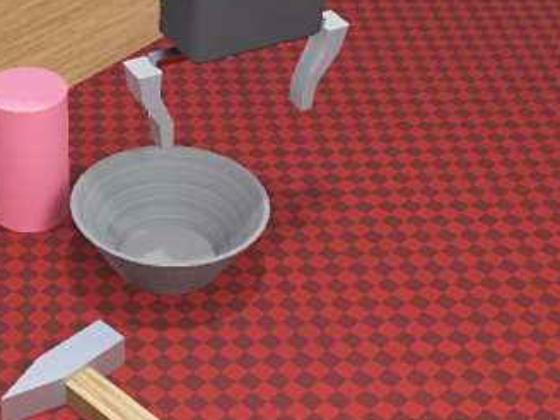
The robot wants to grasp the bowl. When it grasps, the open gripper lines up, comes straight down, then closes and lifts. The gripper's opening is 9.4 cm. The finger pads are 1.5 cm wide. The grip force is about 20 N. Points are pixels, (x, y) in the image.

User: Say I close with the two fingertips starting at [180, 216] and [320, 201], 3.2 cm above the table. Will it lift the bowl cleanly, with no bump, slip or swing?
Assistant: No.
